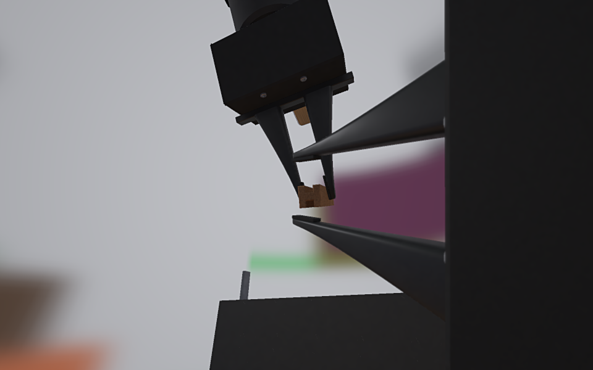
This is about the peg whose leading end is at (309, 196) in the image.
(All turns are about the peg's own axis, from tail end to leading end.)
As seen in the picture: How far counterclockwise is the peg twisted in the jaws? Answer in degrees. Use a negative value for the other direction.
-10

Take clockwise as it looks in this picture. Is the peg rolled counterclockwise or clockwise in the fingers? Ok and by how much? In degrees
10° clockwise

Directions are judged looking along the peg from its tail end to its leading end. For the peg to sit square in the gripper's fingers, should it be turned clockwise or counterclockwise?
clockwise

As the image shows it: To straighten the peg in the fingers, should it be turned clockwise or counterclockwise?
counterclockwise
